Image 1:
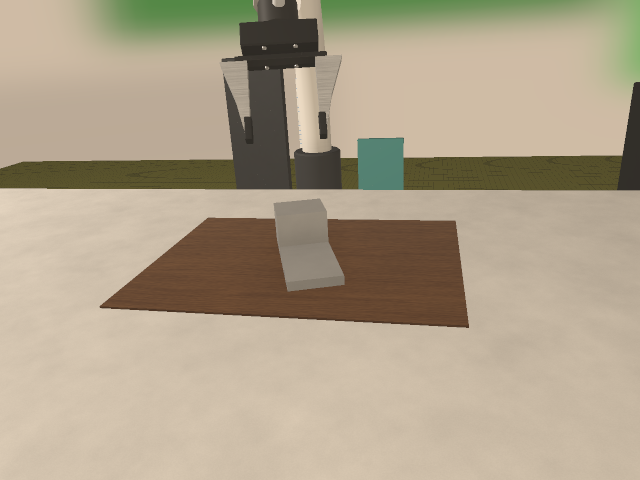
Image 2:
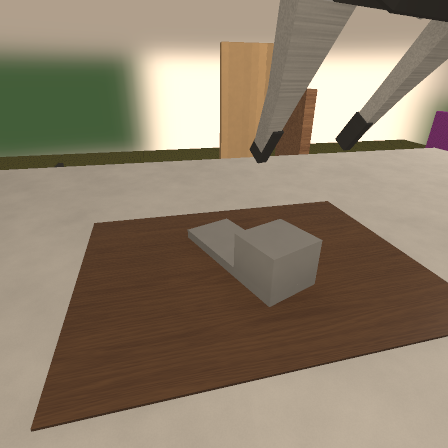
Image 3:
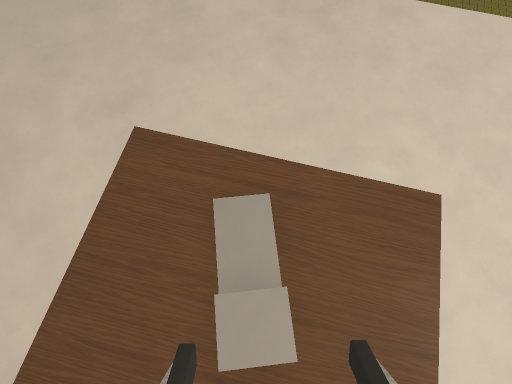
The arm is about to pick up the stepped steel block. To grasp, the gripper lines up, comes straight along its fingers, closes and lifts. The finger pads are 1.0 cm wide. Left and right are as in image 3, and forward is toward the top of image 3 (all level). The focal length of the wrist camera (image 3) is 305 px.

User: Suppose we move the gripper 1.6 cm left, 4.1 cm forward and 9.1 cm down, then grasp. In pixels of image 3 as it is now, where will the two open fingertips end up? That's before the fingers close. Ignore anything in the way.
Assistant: (198, 282) and (288, 281)

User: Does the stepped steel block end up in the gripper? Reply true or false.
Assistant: true
